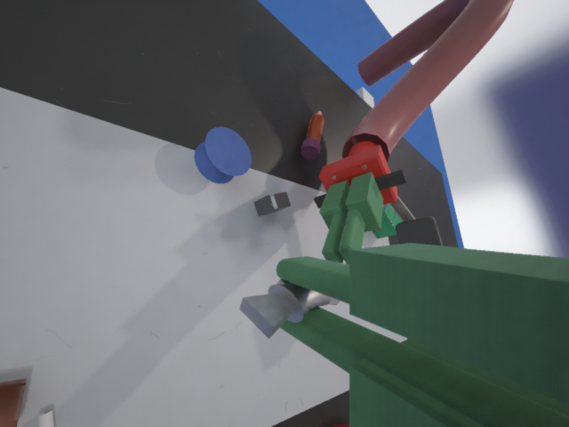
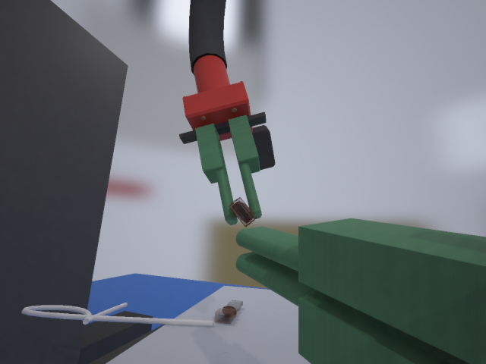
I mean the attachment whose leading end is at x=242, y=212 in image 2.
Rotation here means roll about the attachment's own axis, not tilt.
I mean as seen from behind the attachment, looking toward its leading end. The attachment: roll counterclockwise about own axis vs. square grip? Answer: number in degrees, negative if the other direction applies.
-26

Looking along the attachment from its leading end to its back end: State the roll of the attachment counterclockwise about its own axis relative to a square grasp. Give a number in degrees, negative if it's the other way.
26

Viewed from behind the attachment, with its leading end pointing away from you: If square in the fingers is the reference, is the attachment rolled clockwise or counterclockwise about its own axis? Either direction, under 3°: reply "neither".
clockwise

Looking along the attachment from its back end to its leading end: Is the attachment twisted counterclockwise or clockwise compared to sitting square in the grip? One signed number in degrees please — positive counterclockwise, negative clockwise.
-26

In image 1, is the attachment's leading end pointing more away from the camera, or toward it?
away
